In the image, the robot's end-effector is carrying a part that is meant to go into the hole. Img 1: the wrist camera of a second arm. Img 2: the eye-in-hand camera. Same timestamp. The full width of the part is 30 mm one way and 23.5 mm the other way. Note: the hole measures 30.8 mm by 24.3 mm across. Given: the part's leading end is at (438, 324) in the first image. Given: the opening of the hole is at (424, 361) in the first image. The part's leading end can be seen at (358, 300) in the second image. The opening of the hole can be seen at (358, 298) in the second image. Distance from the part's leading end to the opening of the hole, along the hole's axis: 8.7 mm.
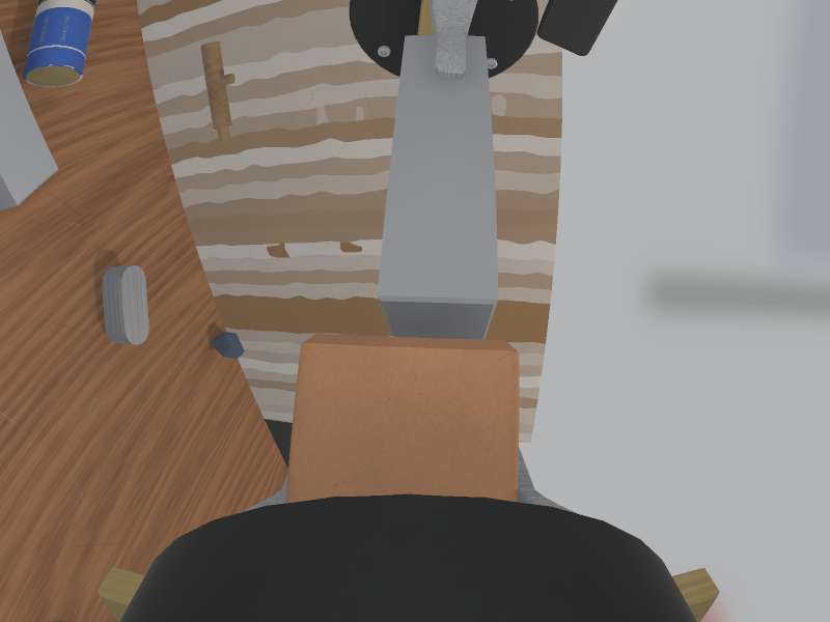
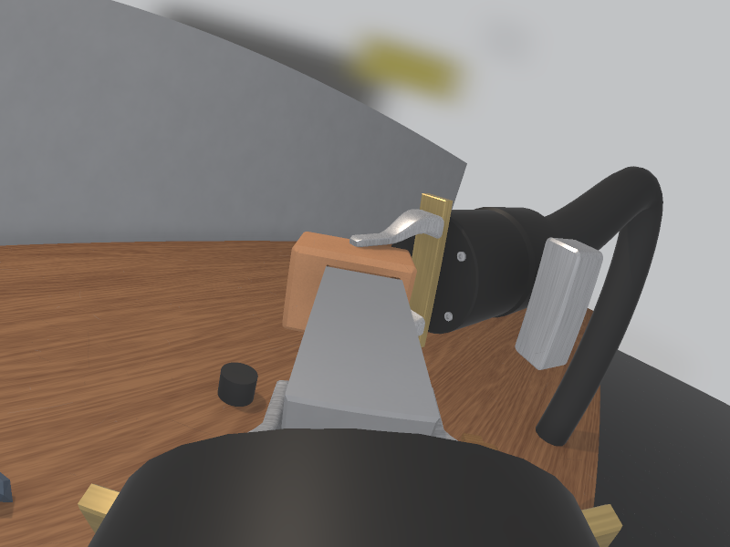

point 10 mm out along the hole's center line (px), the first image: (426, 318)
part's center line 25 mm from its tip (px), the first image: (441, 227)
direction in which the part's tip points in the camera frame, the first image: [-0.05, 0.94, -0.32]
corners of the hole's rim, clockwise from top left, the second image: (326, 264), (400, 278), (388, 330), (317, 318)
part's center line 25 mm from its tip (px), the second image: (357, 327)
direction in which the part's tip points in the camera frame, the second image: [0.00, -0.31, 0.95]
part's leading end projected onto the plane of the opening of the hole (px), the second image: (359, 292)
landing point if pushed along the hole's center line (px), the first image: (436, 362)
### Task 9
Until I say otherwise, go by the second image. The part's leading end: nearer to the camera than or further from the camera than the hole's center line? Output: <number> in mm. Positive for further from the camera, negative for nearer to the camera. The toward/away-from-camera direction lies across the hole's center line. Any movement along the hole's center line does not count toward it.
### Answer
-2.7
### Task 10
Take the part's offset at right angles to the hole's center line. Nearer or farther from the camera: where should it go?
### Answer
farther
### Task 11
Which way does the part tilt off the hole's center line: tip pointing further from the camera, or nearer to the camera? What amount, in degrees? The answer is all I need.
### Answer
0 deg
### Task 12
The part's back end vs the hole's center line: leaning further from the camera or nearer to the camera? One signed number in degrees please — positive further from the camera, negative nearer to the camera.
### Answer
0
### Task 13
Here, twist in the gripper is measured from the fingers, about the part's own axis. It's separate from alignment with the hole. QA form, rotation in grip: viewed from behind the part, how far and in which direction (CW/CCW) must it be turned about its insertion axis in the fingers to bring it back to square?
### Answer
8° CCW
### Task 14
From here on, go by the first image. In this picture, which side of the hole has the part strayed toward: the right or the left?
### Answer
It has strayed toward the right.
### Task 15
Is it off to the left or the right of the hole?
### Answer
right
